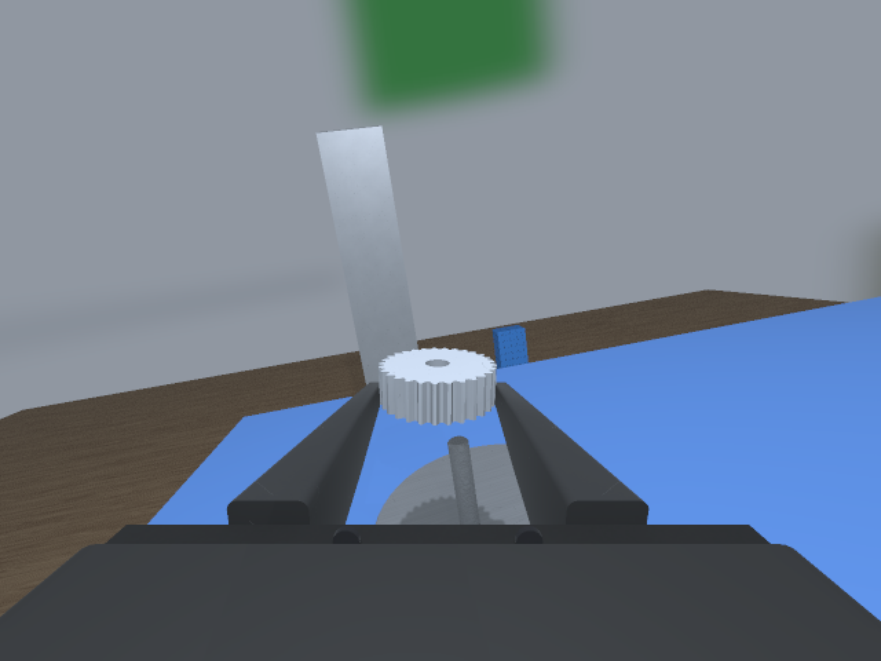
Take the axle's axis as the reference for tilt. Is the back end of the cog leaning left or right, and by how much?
Right, 8°
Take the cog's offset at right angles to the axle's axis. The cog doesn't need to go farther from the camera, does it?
Yes, it does.
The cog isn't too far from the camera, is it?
No, it isn't.
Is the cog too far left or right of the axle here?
left
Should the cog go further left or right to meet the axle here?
right
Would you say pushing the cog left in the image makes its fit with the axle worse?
Yes
